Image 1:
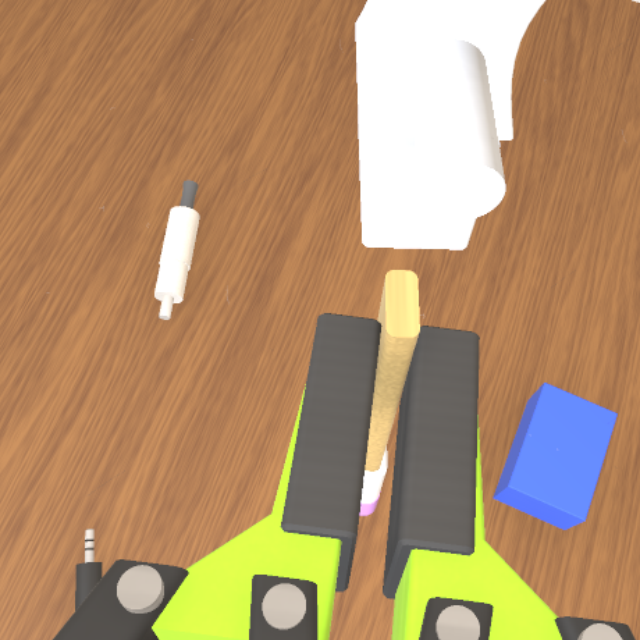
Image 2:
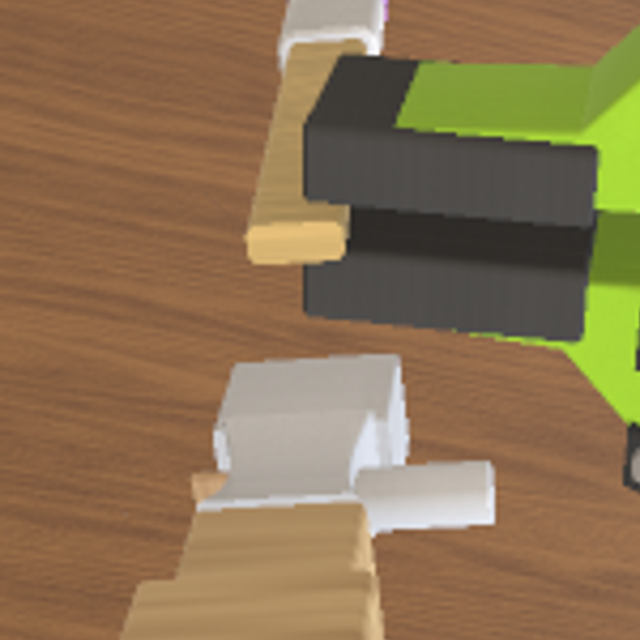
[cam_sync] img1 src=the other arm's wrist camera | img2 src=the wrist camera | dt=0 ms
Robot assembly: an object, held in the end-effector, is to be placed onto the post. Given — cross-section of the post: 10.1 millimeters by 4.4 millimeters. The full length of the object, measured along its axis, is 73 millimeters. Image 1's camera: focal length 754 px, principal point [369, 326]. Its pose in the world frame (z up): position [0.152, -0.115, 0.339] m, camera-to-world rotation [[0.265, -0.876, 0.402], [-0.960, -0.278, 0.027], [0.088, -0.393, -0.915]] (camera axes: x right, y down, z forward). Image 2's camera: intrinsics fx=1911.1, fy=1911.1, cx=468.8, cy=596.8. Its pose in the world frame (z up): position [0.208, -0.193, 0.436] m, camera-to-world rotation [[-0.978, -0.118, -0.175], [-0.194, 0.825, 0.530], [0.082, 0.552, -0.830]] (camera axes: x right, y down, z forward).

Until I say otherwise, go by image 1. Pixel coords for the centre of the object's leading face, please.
[410, 184]
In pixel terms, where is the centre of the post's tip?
[402, 302]
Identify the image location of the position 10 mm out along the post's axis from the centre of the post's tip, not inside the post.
[411, 261]
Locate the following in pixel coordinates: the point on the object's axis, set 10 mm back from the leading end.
[426, 102]
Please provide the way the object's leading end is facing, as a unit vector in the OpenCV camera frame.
[-0.09, 0.50, 0.86]
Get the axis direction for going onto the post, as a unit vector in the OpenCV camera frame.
[-0.08, 0.47, 0.88]
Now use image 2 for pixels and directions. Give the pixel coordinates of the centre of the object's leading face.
[322, 402]
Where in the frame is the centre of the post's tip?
[295, 243]
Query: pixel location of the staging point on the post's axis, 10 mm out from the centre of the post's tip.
[288, 285]
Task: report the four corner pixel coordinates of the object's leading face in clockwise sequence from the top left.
[232, 362], [398, 351], [410, 442], [248, 452]
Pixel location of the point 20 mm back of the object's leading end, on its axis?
[296, 518]
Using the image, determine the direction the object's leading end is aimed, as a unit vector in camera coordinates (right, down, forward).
[0.04, -0.56, 0.83]
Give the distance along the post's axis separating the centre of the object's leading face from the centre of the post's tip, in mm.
29.5
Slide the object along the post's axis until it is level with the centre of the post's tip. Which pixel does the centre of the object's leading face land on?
[339, 265]
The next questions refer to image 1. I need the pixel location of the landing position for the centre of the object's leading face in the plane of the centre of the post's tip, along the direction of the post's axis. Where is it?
[381, 331]
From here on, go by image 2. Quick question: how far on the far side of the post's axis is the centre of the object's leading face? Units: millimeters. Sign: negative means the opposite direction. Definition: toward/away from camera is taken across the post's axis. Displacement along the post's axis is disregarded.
+1.6
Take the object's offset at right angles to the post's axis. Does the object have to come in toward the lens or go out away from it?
in
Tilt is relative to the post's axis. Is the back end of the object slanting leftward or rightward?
It slants leftward.
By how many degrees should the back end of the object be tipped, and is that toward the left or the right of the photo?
3°, toward the right.
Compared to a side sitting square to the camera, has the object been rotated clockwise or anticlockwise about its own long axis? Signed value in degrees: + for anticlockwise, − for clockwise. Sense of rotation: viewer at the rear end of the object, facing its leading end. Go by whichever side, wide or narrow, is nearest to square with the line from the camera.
+19
